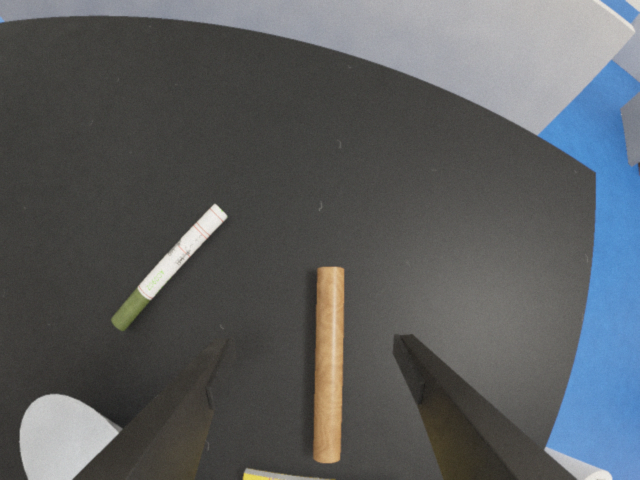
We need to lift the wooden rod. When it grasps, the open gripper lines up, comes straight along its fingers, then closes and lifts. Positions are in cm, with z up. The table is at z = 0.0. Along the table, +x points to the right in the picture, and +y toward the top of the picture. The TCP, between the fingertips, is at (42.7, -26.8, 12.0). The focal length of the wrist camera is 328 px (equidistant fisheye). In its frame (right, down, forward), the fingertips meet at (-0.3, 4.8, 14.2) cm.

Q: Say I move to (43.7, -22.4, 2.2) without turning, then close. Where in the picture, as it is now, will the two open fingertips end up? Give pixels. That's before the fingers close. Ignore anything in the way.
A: (279, 281) and (373, 279)

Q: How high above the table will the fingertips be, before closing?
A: 2.2 cm

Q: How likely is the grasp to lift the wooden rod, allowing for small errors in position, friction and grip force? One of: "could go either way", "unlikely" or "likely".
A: unlikely

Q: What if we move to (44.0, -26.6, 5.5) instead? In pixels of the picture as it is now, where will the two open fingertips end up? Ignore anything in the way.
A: (277, 337) and (387, 334)

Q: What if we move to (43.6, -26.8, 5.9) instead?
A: (270, 342) and (383, 338)
